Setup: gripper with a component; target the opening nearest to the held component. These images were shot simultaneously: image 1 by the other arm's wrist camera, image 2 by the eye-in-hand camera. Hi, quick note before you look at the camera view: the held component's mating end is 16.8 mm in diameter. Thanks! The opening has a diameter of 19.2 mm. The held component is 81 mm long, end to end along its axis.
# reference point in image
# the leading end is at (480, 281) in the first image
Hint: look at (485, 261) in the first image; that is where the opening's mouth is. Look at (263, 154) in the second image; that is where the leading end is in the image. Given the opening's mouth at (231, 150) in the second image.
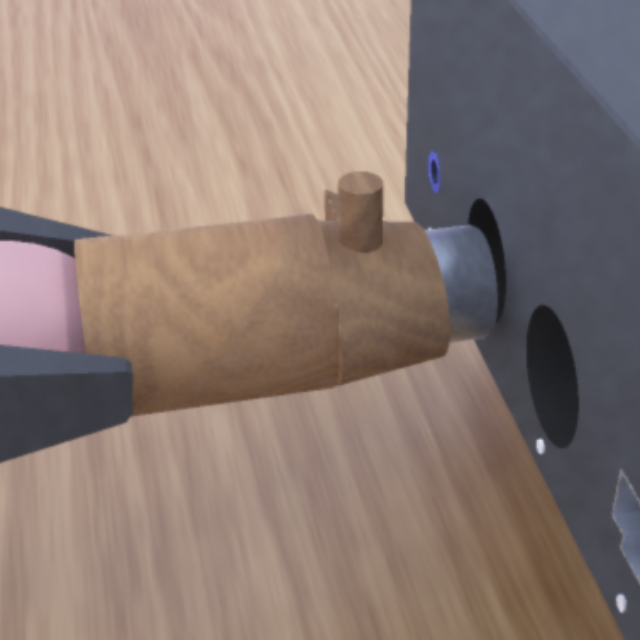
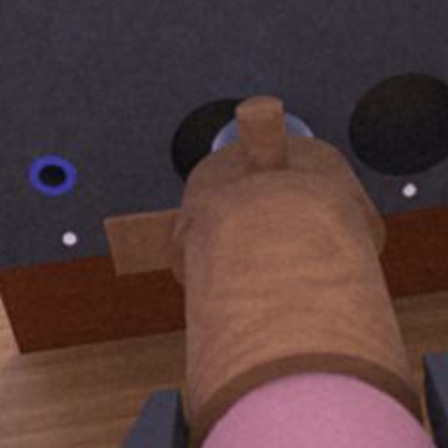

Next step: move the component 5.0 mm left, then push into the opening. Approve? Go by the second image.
Yes. It's already straight, so go ahead.
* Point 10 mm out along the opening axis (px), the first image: (422, 269)
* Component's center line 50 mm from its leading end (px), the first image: (138, 324)
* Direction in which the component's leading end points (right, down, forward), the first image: [0.97, -0.13, 0.20]
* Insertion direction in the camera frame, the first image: [0.97, -0.13, 0.20]
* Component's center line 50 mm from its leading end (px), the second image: (300, 391)
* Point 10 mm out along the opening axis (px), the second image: (234, 186)
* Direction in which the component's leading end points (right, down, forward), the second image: [-0.11, -0.51, 0.85]
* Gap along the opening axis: 2.5 mm
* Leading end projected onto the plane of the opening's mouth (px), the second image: (262, 146)
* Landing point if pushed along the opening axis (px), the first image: (495, 279)
